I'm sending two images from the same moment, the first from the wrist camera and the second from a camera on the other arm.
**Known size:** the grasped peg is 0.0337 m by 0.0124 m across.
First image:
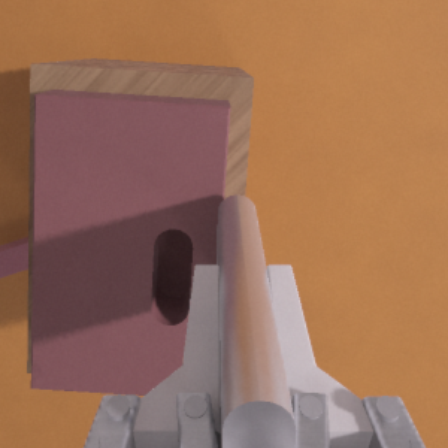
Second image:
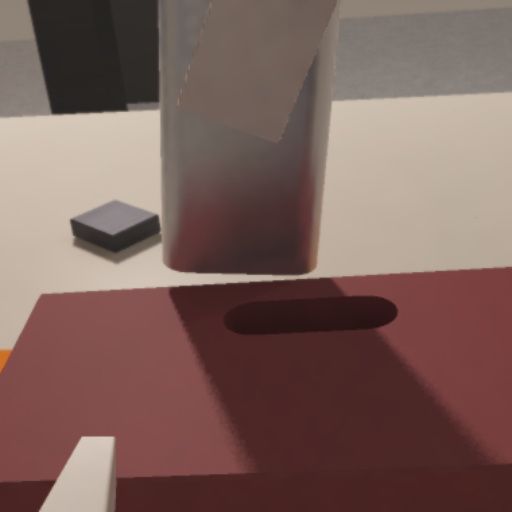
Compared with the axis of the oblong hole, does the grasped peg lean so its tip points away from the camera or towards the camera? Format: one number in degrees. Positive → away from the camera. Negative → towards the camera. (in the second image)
0
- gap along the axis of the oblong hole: 2 mm
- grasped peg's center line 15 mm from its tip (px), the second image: [242, 196]
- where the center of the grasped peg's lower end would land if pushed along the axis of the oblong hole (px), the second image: [240, 270]
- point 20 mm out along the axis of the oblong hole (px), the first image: [166, 305]
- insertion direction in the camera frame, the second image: [0.09, 0.84, 0.53]
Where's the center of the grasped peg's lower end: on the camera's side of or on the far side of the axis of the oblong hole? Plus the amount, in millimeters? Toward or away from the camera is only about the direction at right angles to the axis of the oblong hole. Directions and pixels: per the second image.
22 mm to the far side
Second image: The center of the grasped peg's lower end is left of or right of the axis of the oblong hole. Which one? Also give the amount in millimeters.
13 mm left
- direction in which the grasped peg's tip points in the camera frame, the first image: [0.01, -0.28, 0.96]
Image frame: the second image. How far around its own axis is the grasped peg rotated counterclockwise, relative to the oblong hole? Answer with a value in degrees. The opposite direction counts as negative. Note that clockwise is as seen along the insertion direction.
4
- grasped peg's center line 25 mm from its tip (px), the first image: [240, 284]
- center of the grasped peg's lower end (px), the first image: [236, 242]
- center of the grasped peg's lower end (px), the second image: [239, 261]
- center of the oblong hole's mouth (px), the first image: [171, 278]
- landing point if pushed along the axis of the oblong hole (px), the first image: [236, 240]
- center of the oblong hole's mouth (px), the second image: [309, 314]
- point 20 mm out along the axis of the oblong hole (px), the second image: [304, 221]
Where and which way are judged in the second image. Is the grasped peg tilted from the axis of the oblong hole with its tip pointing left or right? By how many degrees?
7° left
